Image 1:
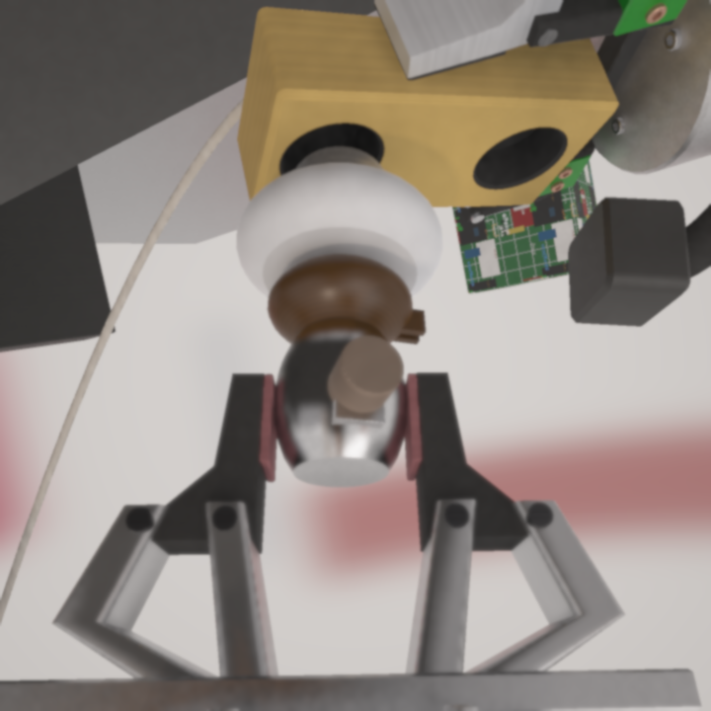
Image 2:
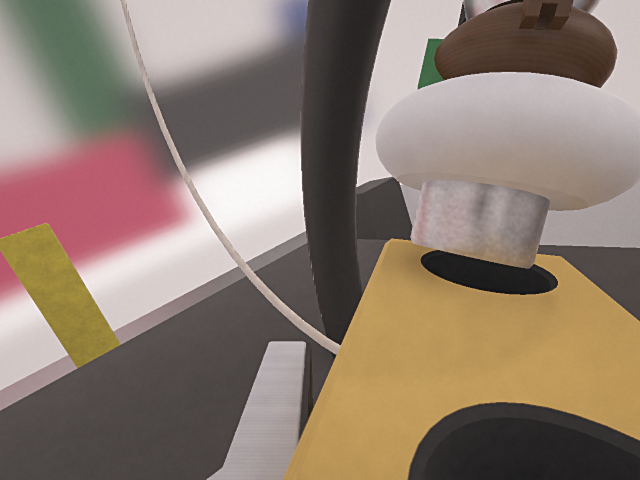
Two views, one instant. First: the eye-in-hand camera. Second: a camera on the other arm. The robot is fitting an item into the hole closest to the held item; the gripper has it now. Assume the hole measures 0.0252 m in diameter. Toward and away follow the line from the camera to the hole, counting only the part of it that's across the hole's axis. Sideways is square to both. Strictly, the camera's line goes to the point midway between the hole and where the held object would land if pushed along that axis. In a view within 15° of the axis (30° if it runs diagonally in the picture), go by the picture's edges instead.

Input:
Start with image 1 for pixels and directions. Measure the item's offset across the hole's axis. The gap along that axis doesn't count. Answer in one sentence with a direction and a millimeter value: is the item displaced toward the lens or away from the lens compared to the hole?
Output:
It is displaced 4.9 mm away from the lens.

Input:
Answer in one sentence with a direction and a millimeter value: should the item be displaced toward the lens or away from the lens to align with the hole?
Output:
It should be displaced 4.9 mm toward the lens.

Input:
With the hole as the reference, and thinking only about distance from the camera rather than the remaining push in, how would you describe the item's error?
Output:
Further from the camera than the target

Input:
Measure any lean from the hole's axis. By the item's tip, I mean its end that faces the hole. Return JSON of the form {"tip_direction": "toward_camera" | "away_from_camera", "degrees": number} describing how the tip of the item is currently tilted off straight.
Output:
{"tip_direction": "away_from_camera", "degrees": 12}

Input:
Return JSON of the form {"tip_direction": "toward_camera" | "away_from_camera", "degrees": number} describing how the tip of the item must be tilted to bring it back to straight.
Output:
{"tip_direction": "toward_camera", "degrees": 12}

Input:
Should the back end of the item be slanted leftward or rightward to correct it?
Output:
It should be slanted rightward.

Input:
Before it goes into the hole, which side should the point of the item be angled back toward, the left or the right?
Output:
It should be angled back toward the left.
